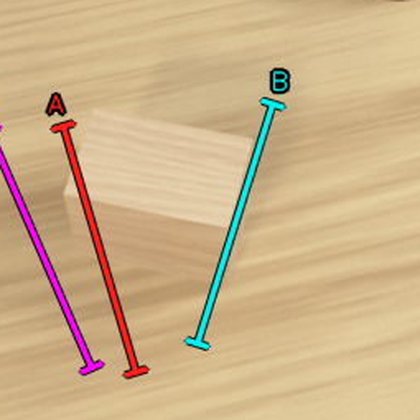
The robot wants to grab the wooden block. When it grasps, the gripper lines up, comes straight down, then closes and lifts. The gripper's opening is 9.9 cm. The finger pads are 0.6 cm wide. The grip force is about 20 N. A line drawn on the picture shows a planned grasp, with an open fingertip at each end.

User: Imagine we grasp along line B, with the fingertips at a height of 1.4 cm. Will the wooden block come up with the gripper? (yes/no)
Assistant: yes
